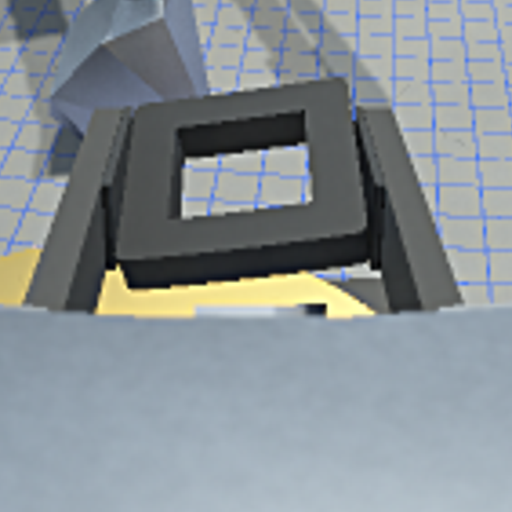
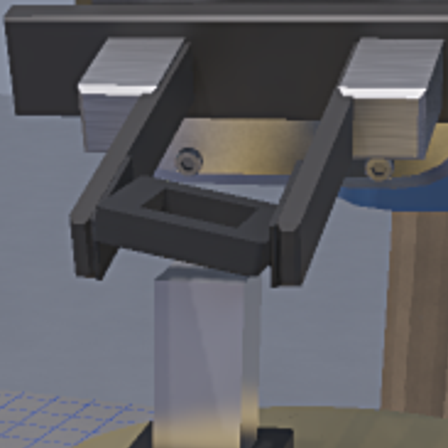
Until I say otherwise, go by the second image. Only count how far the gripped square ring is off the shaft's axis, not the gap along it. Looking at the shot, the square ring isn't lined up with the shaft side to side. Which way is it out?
Left
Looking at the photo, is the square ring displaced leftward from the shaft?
Yes
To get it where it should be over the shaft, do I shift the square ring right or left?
right
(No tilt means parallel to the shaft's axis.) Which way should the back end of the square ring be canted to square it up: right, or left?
It should be canted left.
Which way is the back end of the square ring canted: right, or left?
It's canted right.
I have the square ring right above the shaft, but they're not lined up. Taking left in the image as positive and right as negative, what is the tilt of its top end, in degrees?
-10°
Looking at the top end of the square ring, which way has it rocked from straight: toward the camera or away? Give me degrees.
Toward the camera, 2°
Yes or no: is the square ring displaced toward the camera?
Yes
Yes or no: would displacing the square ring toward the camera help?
No
